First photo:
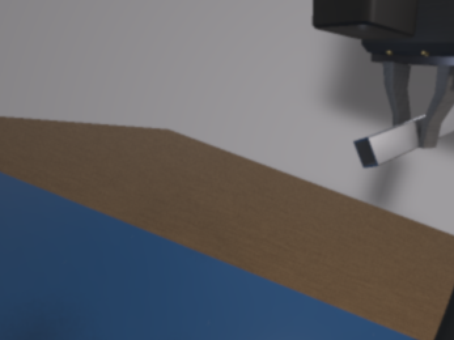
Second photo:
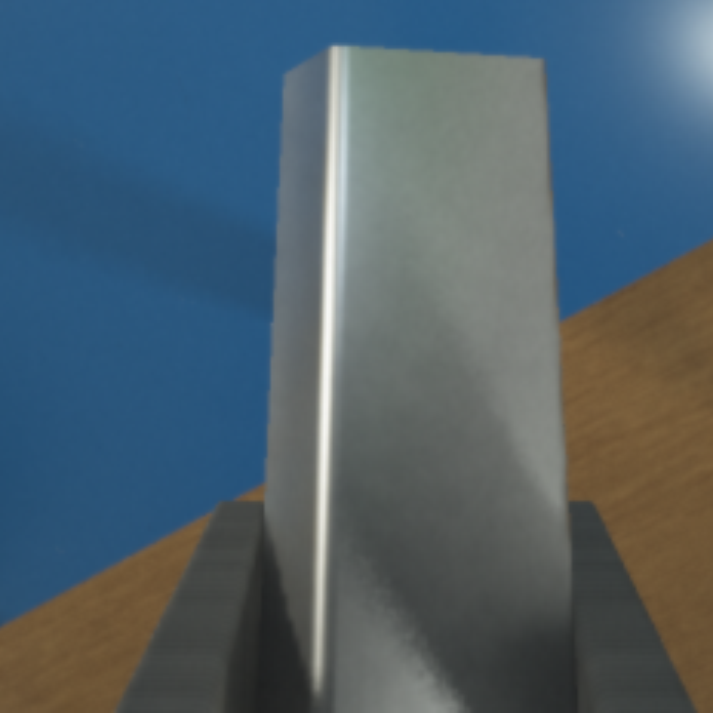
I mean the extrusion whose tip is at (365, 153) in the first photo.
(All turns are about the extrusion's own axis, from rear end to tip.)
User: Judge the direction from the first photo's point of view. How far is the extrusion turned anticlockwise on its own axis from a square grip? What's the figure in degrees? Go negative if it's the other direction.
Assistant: 21
